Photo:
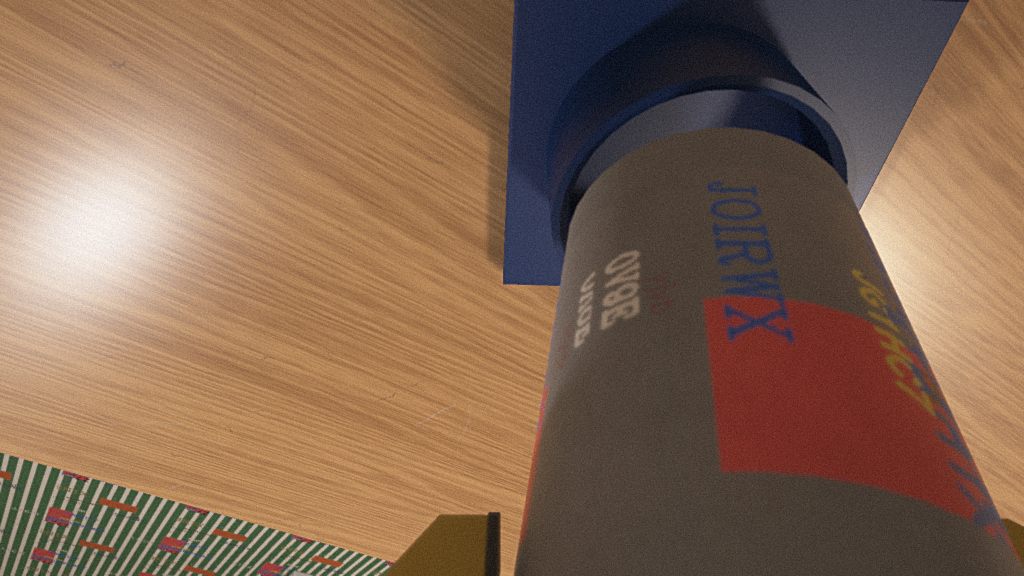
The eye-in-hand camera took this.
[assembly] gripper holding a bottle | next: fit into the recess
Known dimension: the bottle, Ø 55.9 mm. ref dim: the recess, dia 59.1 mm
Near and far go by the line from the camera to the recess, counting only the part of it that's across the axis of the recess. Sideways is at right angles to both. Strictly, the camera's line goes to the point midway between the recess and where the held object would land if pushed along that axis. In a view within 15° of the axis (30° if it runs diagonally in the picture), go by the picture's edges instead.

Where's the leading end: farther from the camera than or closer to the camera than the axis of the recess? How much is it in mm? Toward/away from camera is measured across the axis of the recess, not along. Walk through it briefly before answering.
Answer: Leading end at [703, 248], recess at [699, 219]
Gap along the axis ≈ 14.1 mm
Pushed straight in, it lands at [688, 209]
Its miss has a component of 12.9 px closer to the camera
Scale that way ≈ 3.48 px/mm
Offset = 12.9 / 3.48 = 3.7 mm
Answer: 3.7 mm closer

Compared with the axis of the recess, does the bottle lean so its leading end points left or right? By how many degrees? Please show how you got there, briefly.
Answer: Leading end at [703, 248]
50 mm back along its center line: [728, 459]
If it were straight, that would be at [784, 465]
The difference has a component of 50.8 px left
At about 7.23 px/mm, that's 50.8 / 7.23 = 7.0 mm
Its rear end leans asin(7.0 / 50) = 8° that way, so its leading end points right
Answer: 8 degrees right

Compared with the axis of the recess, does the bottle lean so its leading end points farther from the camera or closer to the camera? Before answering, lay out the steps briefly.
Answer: If it were straight, the bottle would be seen about 42° from end-on
It's seen about 38° from end-on
Its rear end leans 42 - 38 = 4° closer to the camera, so its leading end points farther from the camera
Answer: Farther
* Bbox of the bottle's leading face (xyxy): [578, 133, 843, 336]
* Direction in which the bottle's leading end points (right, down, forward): [0.16, -0.66, 0.73]
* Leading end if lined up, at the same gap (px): [714, 258]
